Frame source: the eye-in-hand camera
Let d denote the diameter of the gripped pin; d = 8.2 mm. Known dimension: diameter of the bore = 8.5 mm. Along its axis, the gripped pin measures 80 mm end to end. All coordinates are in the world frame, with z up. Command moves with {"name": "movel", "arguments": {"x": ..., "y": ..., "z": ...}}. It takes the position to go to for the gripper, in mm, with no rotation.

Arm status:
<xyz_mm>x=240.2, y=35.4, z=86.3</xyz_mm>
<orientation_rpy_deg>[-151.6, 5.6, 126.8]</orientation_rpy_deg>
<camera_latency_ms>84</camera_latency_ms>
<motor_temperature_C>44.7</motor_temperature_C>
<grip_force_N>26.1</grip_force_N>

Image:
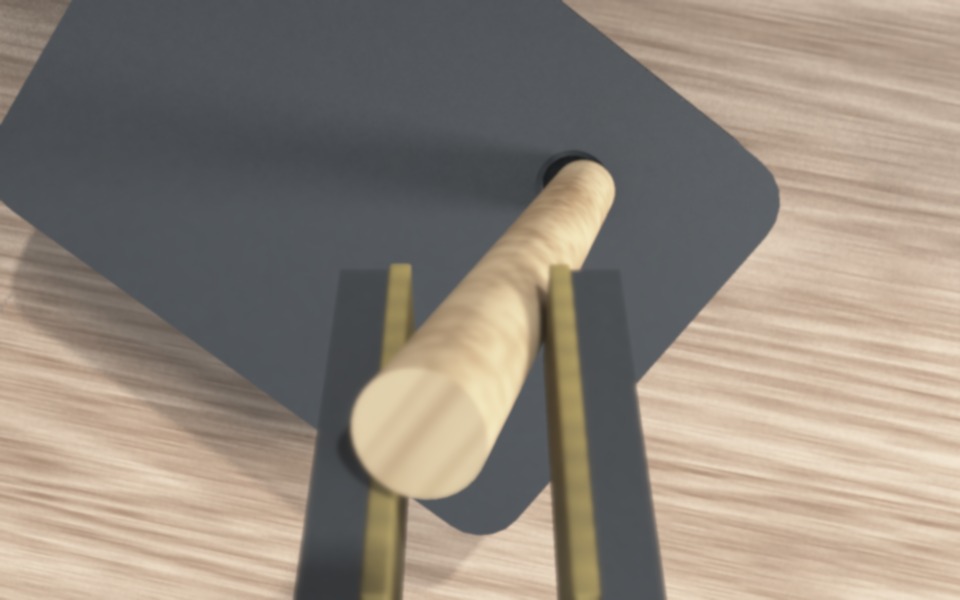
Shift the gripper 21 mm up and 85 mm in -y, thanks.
{"name": "movel", "arguments": {"x": 240.2, "y": -49.6, "z": 107.3}}

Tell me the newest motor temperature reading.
44.7 C
